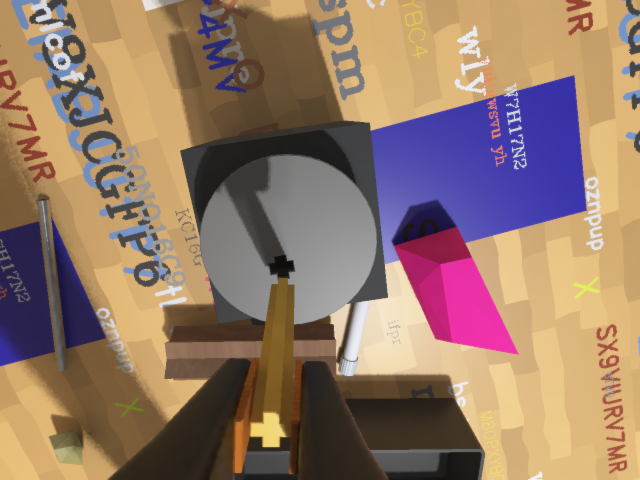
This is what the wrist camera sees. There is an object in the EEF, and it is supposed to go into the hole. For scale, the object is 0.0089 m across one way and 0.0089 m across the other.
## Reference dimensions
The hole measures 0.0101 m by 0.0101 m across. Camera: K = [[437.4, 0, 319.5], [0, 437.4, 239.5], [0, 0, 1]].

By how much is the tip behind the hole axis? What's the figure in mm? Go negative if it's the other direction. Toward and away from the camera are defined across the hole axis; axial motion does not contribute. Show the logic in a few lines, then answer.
Tip at (282, 288), hole at (281, 267)
Gap along the axis ≈ 11.8 mm
Pushed straight in, it lands at (283, 277)
Its miss has a component of 9.7 px away from the viewer
Scale that way ≈ 2.29 px/mm
Offset = 9.7 / 2.29 = 4.2 mm
Final answer: 4.2
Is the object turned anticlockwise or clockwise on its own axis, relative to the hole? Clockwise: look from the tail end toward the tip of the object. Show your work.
Across its tip, its midline runs from (271, 288) to (294, 288)
Matched to the hole, that would run from (271, 290) to (294, 286)
So it's rolled about 11° clockwise
Final answer: clockwise
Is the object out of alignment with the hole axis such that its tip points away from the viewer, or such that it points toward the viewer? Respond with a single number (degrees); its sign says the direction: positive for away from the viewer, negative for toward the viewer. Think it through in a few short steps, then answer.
Tip at (282, 288)
50 mm back along its center line: (277, 356)
If it were straight, that would be at (277, 356)
The difference has a component of 0.0 px away from the viewer
At about 3.21 px/mm, that's 0.0 / 3.21 = 0.0 mm
Its tail end leans asin(0.0 / 50) = 0° that way
Final answer: 0
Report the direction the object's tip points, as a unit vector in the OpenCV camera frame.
[-0.05, -0.27, 0.96]
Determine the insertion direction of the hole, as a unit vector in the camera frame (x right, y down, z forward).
[-0.05, -0.27, 0.96]
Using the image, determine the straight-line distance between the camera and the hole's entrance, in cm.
18.1 cm
